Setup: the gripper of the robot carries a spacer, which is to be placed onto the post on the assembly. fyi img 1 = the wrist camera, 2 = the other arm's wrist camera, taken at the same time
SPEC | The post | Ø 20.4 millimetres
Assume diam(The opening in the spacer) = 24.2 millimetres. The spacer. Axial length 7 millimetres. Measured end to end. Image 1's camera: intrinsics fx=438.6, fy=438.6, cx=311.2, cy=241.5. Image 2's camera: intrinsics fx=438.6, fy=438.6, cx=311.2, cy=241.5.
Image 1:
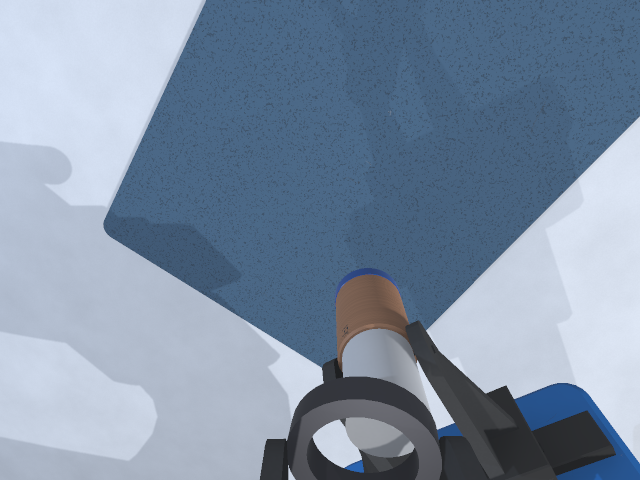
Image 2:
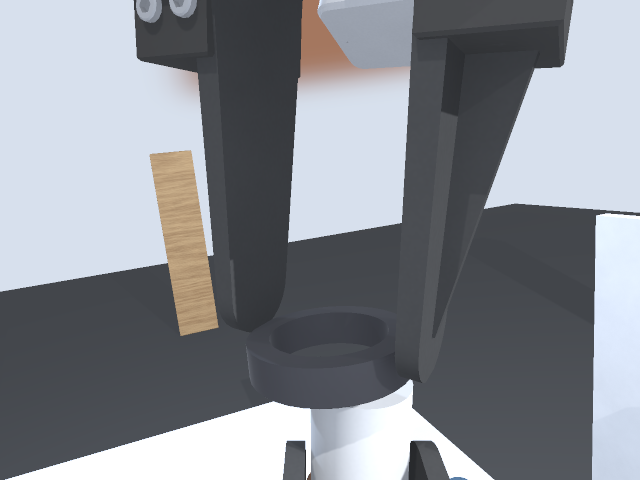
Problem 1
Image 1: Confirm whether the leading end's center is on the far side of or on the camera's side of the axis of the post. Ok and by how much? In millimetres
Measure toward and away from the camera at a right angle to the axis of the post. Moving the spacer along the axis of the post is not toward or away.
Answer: Far side, 0.1 mm
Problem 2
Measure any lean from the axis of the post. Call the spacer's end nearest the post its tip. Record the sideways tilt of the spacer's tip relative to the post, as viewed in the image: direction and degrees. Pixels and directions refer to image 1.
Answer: Right, 6°
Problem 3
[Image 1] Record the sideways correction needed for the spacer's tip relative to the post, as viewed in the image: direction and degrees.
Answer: Left, 6°
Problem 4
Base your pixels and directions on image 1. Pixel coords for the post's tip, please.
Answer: (388, 425)
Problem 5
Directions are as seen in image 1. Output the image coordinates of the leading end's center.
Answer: (363, 434)
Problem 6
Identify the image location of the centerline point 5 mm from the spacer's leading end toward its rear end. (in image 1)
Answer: (362, 451)
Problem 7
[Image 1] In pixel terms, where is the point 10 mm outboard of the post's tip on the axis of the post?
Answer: (395, 460)
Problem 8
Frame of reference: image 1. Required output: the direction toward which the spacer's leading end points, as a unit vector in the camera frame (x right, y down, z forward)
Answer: [0.14, -0.37, 0.92]
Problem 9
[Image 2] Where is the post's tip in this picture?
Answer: (361, 380)
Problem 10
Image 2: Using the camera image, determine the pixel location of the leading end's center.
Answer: (331, 366)
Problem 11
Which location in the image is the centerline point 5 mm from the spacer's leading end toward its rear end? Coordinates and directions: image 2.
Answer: (329, 343)
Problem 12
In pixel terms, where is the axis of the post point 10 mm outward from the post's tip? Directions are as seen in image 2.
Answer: (362, 333)
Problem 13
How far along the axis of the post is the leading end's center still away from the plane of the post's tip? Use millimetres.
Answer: 1.9 mm
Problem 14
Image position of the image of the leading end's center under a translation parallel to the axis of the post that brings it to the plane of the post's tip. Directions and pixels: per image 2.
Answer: (331, 374)
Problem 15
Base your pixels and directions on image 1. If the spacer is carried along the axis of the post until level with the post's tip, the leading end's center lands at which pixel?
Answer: (362, 428)
